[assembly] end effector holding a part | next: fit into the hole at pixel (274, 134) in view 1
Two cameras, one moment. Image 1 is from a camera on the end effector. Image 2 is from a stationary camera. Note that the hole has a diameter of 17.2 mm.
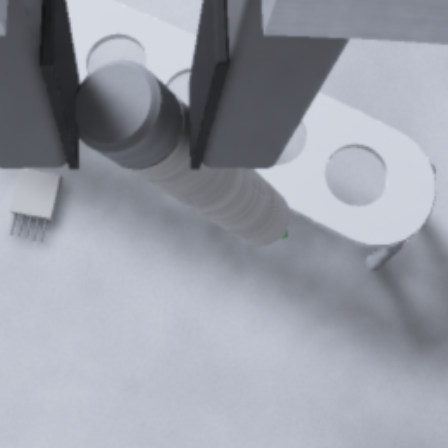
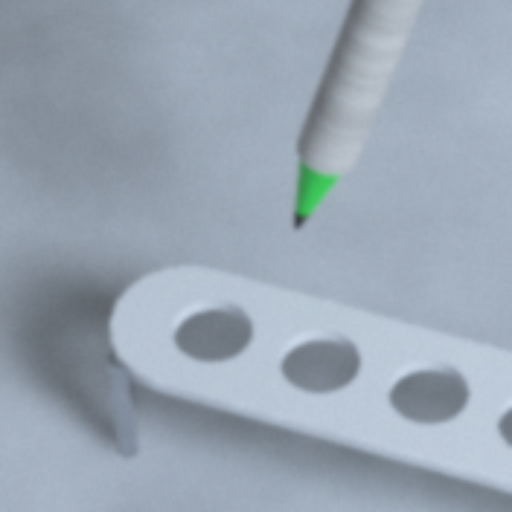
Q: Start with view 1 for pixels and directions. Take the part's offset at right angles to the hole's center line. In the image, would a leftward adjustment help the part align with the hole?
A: Yes
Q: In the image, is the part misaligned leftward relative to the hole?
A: No
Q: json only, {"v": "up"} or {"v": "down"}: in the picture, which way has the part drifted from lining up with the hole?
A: {"v": "down"}
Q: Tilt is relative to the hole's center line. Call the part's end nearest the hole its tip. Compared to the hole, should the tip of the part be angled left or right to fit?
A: Left.
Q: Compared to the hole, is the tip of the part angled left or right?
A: Right.
